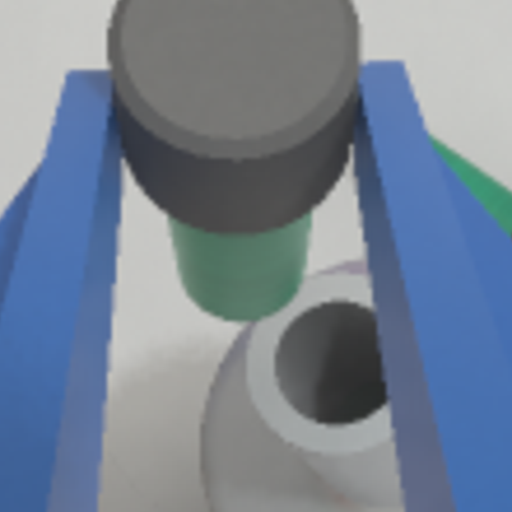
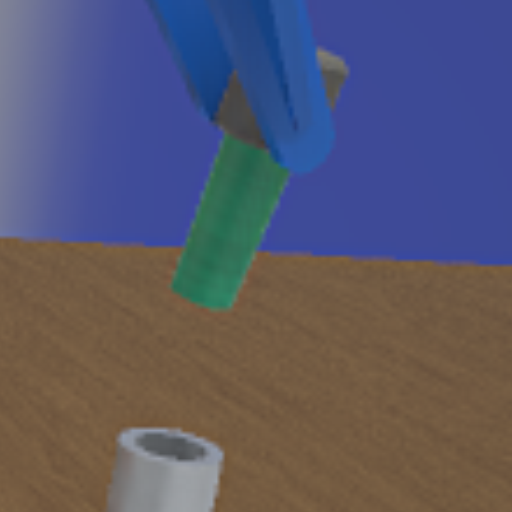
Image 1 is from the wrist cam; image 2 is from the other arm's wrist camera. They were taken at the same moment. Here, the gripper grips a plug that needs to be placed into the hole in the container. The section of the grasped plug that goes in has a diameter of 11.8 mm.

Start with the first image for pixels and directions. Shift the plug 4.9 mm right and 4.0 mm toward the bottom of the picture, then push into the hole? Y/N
No. Swing the plug's back end 9.2 degrees left and 6.0 degrees toward the bottom of the picture, pivoting on its lower end. Then make that move, and push it straight in.
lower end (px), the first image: [241, 261]
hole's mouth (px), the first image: [338, 362]
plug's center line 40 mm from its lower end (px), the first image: [234, 53]
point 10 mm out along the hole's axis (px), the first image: [323, 341]
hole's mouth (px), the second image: [170, 446]
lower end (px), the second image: [200, 295]
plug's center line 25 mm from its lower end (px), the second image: [257, 154]
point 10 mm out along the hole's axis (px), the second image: [181, 389]
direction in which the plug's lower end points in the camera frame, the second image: [-0.31, 0.88, 0.37]
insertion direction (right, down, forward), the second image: [-0.14, 0.94, 0.29]
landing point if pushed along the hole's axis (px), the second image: [174, 434]
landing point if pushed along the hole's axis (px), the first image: [286, 323]

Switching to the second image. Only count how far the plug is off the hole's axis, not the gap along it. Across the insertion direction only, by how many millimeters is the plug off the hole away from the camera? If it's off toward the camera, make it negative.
+6.3 mm

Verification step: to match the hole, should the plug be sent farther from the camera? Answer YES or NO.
NO
